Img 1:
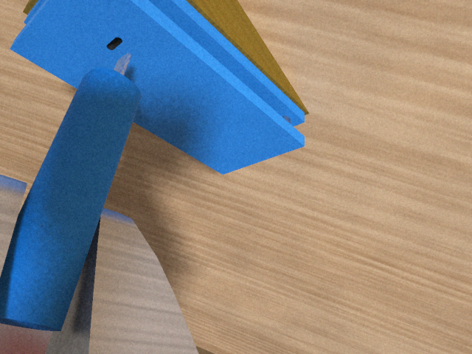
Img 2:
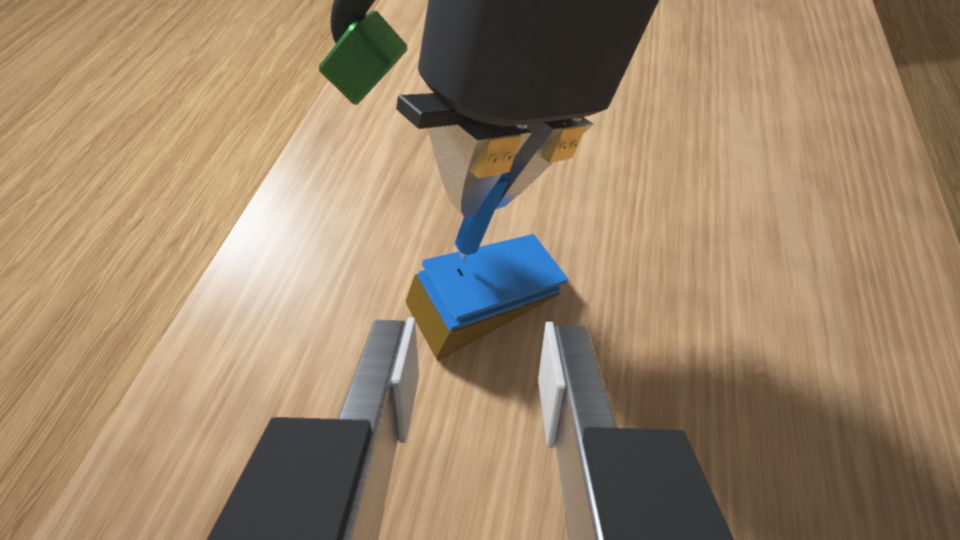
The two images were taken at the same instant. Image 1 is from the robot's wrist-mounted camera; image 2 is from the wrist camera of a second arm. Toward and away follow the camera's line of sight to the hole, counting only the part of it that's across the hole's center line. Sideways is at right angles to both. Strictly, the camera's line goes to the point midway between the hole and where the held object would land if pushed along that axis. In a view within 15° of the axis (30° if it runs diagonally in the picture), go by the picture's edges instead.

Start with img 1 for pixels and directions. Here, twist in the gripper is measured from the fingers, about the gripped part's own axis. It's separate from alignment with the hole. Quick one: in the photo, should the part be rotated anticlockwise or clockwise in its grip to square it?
It should be rotated anticlockwise in its grip.
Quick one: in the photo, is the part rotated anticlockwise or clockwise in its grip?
It's rotated clockwise in its grip.
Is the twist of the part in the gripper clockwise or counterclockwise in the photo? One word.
clockwise
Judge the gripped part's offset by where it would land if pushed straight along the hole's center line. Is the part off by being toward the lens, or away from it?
Toward the lens, 4.3 mm.
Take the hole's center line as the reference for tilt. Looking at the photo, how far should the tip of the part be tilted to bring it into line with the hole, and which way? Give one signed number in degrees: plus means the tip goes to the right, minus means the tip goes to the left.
-3°
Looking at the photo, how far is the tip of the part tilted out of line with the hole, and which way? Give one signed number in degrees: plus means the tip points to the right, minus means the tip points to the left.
3°
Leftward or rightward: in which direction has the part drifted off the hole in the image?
Rightward
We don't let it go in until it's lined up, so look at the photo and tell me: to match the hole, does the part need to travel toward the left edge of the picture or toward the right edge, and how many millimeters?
Toward the left edge, 3.4 mm
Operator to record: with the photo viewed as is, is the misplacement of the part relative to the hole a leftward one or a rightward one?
Rightward
